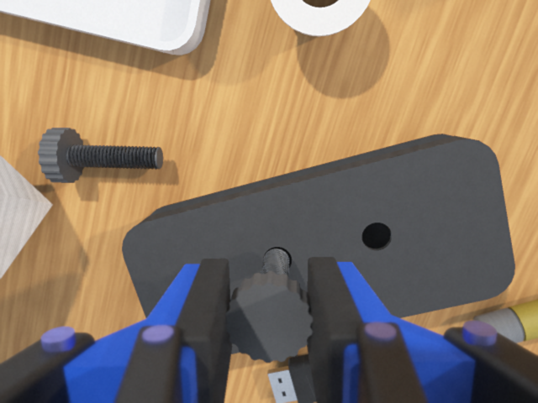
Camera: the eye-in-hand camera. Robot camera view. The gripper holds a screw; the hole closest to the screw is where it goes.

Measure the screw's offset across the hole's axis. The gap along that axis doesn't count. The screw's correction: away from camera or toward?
Away from the camera.

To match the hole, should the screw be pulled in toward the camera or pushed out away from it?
Pushed out

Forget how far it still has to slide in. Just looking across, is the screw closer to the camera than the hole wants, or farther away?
closer
